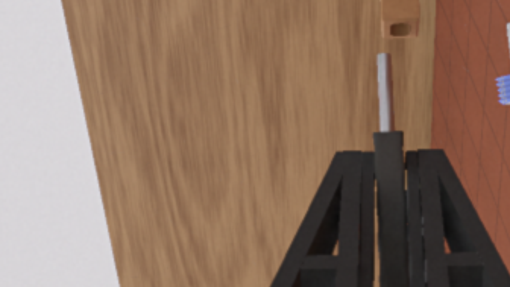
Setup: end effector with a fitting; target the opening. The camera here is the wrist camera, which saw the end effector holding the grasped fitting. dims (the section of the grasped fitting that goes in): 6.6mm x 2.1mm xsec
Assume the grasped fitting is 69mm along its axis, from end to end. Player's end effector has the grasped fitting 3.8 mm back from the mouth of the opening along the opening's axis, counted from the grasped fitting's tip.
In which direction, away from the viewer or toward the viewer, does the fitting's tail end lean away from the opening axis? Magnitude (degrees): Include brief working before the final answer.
If it were straight, the fitting would be seen about 76° from end-on
It's seen about 79° from end-on
Its tail end leans 79 - 76 = 3° away from the viewer, so its leading end points toward the viewer
Answer: 3° away

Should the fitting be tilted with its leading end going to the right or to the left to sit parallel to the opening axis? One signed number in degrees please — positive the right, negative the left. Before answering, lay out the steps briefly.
Leading end at (384, 57)
30 mm back along its center line: (394, 270)
If it were straight, that would be at (387, 270)
The difference has a component of 6.4 px to the right
At about 7.25 px/mm, that's 6.4 / 7.25 = 0.9 mm
Its tail end leans asin(0.9 / 30) = 2° that way, so its leading end points to the left
Answer: 2

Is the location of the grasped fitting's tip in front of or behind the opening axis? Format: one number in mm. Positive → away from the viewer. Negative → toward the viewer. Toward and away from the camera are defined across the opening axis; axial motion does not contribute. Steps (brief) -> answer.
Leading end at (384, 57), opening at (400, 30)
Gap along the axis ≈ 3.8 mm
Pushed straight in, it lands at (383, 31)
Its miss has a component of 1.6 px away from the viewer
Scale that way ≈ 1.8 px/mm
Offset = 1.6 / 1.8 = 0.9 mm
Answer: 0.9

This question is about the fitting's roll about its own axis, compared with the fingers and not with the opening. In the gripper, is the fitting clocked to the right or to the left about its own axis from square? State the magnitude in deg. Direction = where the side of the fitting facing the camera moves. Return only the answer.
1° right

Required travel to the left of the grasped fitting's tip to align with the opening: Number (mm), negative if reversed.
-2.4

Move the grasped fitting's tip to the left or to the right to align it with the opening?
Right

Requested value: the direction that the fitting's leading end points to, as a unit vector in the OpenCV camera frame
[-0.05, -0.97, 0.25]

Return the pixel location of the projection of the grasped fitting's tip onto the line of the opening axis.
(400, 55)
